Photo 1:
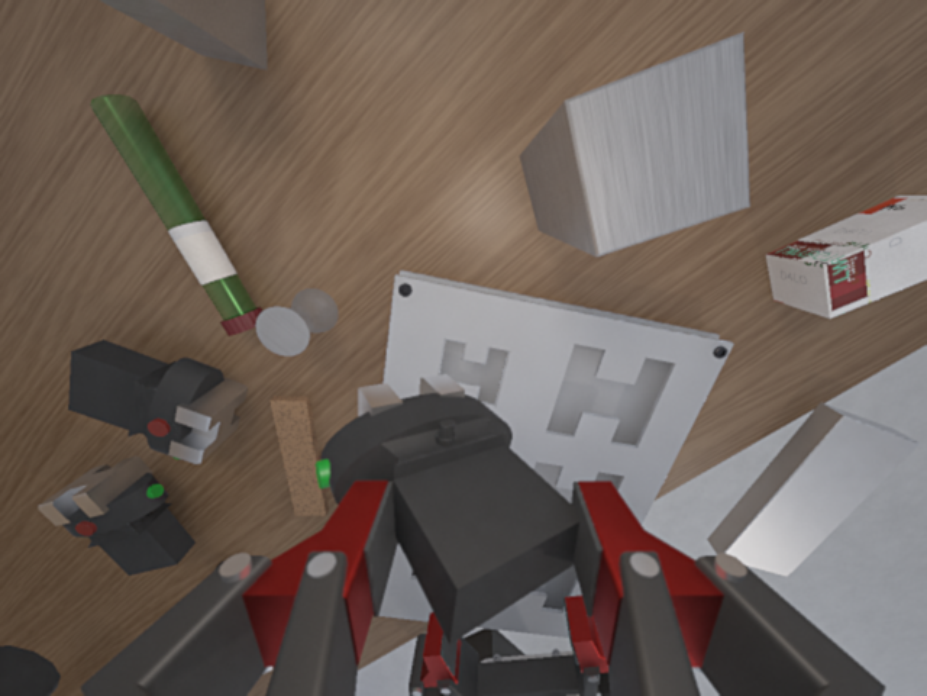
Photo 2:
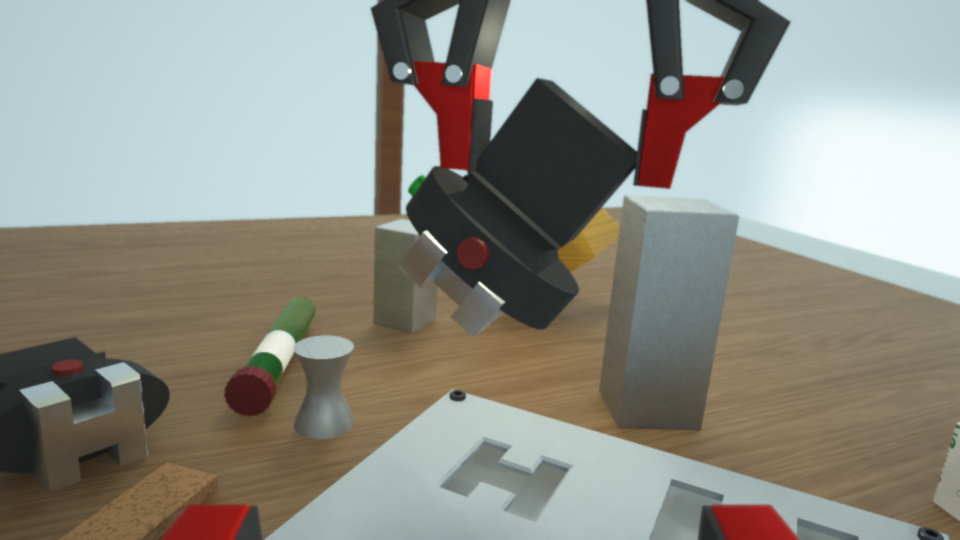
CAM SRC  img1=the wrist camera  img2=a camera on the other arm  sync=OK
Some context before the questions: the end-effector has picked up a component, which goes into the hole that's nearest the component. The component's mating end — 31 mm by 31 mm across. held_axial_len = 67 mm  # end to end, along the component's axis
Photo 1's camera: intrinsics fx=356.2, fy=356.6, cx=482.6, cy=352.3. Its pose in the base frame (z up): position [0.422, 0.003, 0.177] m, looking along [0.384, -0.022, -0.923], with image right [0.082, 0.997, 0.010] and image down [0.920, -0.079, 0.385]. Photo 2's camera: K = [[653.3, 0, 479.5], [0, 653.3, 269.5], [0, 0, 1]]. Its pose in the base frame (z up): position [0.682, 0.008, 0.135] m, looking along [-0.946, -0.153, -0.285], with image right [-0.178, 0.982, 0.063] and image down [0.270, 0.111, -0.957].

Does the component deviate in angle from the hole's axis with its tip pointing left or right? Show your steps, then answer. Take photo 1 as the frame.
Tip at (401, 418)
50 mm back along its center line: (479, 518)
If it were straight, that would be at (357, 542)
The difference has a component of 116.2 px right
At about 4.26 px/mm, that's 116.2 / 4.26 = 27.3 mm
Its rear end leans asin(27.3 / 50) = 33° that way, so its tip points left
Answer: Left
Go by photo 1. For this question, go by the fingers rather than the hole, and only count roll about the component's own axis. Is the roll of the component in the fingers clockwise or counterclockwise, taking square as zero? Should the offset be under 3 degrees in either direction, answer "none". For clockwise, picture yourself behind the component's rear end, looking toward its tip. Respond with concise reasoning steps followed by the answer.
Across its tip, its midline runs from (359, 427) to (439, 410)
Square in the fingers, that would run from (359, 433) to (439, 405)
So it's rolled about 8° clockwise
Answer: Clockwise
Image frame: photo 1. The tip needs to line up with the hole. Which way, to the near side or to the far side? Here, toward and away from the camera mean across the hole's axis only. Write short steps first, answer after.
Photo 1: tip at (401, 418), hole at (470, 374)
Photo 2: tip at (455, 290), hole at (506, 474)
Let g be the gap along the axis, d the offset away from photo 1's camera, and s the offset to the right in photo 1
s ≈ -24.7 mm
In photo 1 it looks 16.4 mm out along the axis: 0.44 g + 0.89 d + 0.14 s = 16.4
In photo 2 it looks 53.6 mm out along the axis: 0.83 g - 0.51 d - 0.21 s = 53.6
Solving: g = 55.3 mm, d = -5.0 mm
Answer: Far side
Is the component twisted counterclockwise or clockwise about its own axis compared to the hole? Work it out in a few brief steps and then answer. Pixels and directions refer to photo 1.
Across its tip, its midline runs from (359, 427) to (439, 410)
Matched to the hole, that would run from (359, 424) to (438, 412)
So it's rolled about 4° counterclockwise
Answer: Counterclockwise
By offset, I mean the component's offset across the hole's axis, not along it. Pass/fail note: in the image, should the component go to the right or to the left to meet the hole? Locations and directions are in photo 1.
To the right
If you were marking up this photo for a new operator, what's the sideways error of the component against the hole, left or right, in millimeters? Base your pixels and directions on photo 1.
Left, 24.7 mm
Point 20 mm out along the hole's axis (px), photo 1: (470, 394)
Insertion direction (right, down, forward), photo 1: [-0.01, -0.38, 0.92]
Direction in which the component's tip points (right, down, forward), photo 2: [-0.57, 0.72, 0.40]
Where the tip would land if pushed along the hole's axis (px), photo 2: (447, 444)
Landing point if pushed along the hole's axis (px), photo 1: (424, 356)
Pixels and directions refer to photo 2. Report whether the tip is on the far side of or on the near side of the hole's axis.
Far side
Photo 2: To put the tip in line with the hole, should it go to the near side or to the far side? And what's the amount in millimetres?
Near side, 15.2 mm
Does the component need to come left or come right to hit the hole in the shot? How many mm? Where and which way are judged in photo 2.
Right, 20.1 mm
